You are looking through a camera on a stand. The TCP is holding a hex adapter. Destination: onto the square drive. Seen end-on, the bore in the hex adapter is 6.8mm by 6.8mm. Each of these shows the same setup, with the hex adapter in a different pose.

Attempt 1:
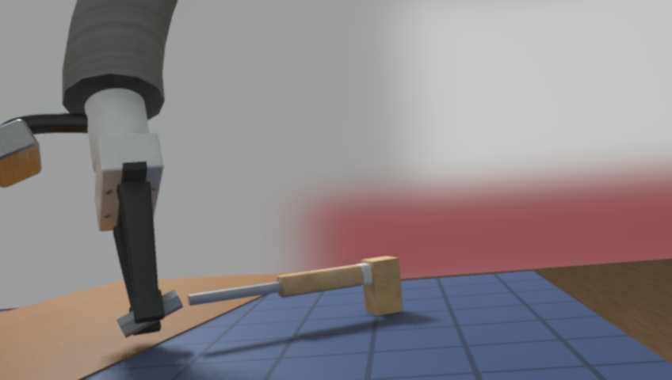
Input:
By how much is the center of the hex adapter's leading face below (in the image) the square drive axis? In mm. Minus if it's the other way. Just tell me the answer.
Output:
-2.2
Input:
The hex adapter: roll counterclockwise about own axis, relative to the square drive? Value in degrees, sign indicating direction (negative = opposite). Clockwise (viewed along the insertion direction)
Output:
28
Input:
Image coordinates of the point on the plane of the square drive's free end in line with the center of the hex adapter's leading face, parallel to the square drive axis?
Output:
[185, 297]

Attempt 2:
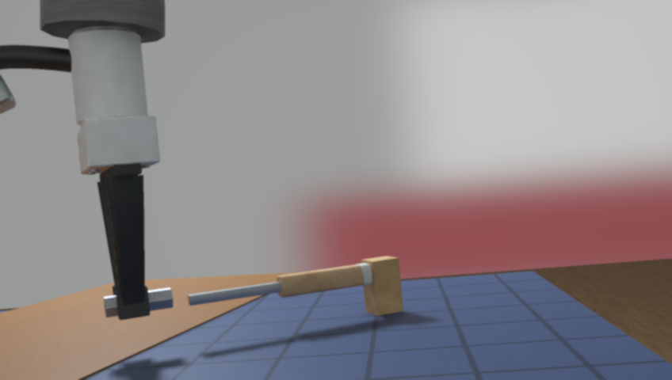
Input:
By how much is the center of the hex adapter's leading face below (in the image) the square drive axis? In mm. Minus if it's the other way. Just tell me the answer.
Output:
-3.2
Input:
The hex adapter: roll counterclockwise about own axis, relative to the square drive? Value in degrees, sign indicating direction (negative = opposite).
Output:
0
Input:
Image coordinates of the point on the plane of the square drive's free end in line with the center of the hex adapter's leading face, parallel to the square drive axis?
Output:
[188, 295]

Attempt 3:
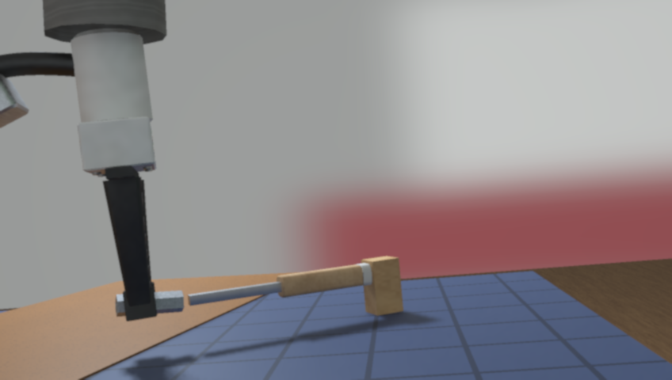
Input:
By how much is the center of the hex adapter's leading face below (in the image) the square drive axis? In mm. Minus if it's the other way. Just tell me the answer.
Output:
-0.1
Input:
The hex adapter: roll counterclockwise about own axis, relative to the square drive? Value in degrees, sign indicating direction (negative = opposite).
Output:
30
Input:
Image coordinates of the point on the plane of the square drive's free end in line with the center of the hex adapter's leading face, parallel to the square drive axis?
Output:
[188, 300]

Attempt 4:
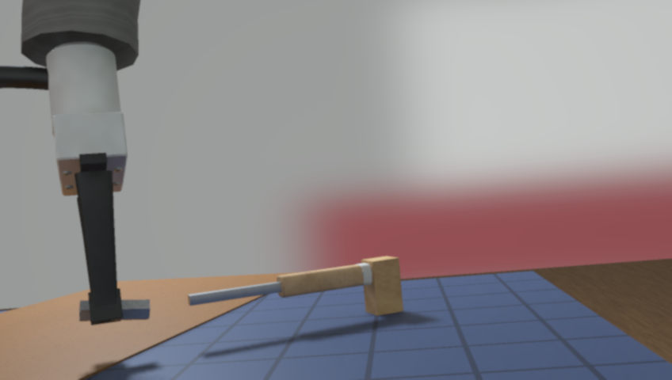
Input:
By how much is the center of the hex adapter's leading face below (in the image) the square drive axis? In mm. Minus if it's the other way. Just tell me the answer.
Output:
2.0
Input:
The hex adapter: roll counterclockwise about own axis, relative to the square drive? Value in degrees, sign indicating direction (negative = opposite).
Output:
13
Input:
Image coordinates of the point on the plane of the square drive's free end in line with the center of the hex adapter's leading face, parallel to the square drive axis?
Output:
[190, 303]

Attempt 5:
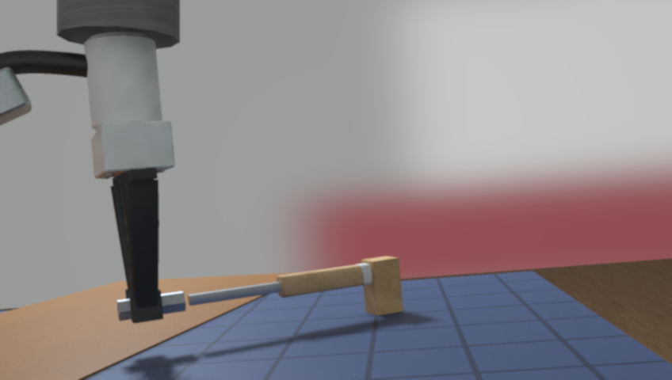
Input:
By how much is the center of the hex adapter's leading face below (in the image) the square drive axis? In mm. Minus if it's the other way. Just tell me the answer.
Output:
0.0
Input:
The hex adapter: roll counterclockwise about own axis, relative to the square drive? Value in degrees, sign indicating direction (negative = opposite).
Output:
0
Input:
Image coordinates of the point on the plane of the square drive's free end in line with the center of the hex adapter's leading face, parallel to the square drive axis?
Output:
[188, 300]

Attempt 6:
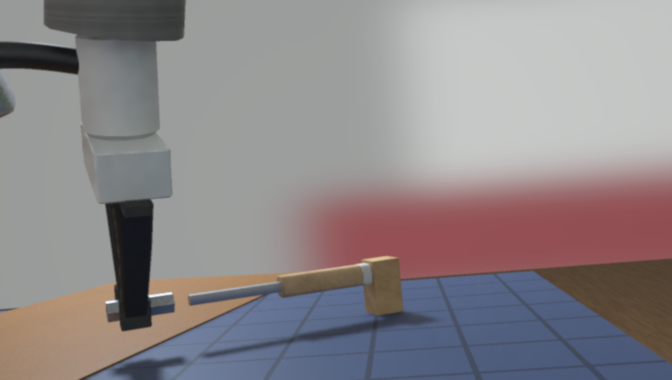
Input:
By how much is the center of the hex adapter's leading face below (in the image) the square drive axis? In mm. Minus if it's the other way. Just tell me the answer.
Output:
-0.2
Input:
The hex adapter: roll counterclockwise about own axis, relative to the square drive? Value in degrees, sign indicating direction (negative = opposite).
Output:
0
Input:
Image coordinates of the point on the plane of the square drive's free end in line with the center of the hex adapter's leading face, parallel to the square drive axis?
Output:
[188, 300]

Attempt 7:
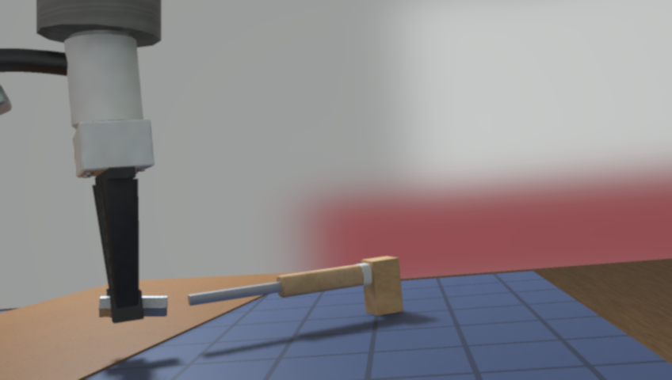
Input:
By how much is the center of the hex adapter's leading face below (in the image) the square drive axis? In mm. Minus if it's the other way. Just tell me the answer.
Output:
1.6
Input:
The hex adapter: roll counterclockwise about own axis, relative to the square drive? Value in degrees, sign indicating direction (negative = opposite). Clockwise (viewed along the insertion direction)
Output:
0
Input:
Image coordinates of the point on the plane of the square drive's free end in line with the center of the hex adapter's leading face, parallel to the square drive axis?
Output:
[189, 302]

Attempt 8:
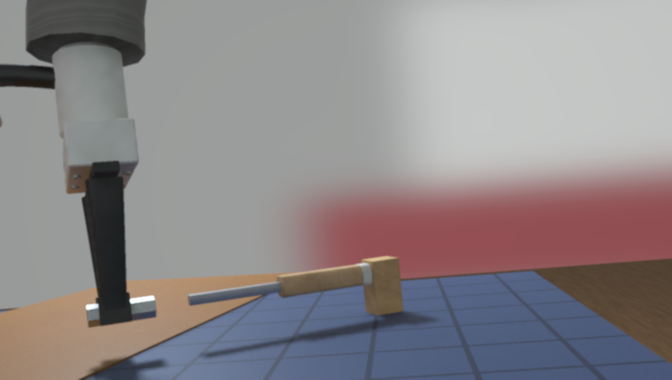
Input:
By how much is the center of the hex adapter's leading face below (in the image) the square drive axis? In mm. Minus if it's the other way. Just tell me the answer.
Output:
0.7
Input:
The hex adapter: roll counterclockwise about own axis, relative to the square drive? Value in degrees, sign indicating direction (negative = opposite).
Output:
-13
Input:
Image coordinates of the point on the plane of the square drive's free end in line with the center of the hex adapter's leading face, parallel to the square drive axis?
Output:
[188, 301]
